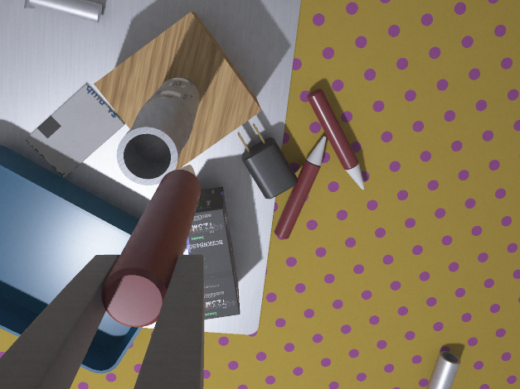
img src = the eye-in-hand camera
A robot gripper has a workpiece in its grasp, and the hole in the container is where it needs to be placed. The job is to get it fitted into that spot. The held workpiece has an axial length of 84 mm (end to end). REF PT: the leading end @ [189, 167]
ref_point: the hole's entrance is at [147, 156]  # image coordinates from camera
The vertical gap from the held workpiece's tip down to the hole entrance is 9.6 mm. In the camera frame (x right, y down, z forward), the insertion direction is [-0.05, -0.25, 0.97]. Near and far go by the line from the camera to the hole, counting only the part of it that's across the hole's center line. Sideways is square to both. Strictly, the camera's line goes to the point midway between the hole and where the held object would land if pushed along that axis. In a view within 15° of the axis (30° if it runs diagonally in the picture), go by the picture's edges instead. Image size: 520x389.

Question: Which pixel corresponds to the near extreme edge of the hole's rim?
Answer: [155, 135]
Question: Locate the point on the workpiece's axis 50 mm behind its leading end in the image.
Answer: [164, 226]
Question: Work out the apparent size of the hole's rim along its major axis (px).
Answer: 48 px
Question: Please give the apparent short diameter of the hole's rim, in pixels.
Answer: 45 px
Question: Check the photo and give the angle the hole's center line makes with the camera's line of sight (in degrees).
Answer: 17 degrees
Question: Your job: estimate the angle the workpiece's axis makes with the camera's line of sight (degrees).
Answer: 18 degrees
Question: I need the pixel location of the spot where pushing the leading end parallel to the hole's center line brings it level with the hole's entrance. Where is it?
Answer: [191, 160]
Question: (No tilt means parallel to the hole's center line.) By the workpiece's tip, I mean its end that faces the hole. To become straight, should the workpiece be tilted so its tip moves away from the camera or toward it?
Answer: It should be tilted so its tip moves away from the camera.
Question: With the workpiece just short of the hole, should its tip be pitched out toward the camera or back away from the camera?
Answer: Back away from the camera
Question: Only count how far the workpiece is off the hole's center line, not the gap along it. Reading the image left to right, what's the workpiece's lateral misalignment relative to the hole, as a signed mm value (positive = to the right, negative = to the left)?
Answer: +15.0 mm
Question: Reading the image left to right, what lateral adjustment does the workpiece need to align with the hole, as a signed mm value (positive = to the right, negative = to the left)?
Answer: -15.0 mm
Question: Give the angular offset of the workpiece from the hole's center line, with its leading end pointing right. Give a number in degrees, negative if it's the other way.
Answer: 3
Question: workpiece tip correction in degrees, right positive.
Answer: -3
